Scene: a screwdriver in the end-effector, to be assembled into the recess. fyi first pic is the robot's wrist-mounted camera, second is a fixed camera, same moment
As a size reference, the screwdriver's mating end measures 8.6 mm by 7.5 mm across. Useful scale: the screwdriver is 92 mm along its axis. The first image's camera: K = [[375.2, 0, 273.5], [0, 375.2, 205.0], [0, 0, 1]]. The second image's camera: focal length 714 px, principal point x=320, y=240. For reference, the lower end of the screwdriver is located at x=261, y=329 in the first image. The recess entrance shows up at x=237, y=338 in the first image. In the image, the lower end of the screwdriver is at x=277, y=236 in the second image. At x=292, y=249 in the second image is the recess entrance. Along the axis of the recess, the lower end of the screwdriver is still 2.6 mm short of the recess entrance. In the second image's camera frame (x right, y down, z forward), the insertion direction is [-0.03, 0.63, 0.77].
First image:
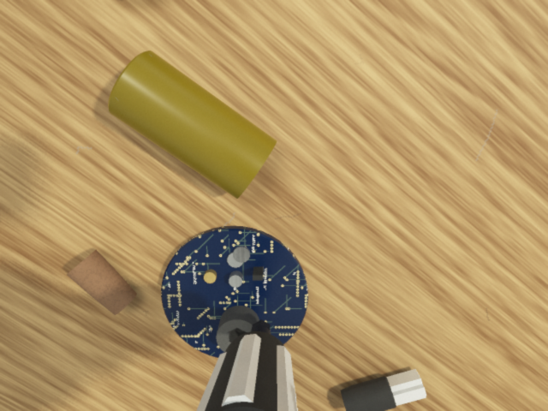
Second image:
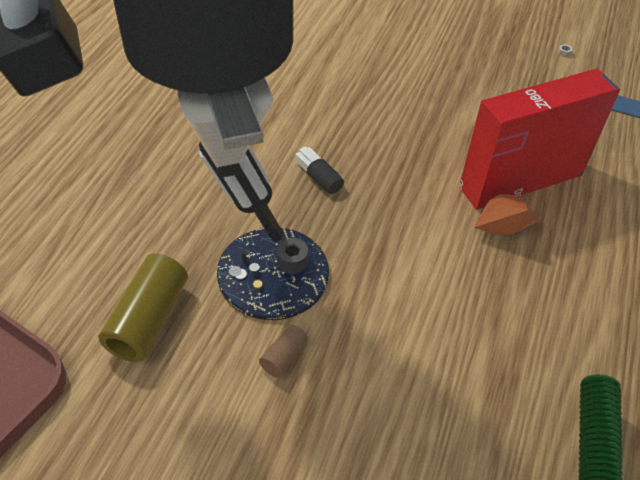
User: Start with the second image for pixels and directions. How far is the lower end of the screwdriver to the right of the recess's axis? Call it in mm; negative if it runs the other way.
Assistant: -8.7
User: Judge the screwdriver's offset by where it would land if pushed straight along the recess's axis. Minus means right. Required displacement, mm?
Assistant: -8.7 mm
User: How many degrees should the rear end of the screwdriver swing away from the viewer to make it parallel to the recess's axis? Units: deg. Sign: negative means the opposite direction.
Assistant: +5
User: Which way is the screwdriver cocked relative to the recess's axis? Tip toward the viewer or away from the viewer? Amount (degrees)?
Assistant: 5 deg away
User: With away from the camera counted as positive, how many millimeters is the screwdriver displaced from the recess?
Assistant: 8.5 mm
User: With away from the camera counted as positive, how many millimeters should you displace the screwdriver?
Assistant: -8.5 mm
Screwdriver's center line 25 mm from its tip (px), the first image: x=258, y=349
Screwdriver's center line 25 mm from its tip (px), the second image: x=263, y=212
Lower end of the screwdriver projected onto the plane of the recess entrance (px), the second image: x=277, y=239
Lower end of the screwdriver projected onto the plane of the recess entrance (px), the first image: x=261, y=325
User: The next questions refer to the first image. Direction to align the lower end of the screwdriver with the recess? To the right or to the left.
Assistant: Left
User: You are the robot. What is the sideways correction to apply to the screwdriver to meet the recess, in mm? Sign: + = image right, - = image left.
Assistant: -9.8 mm
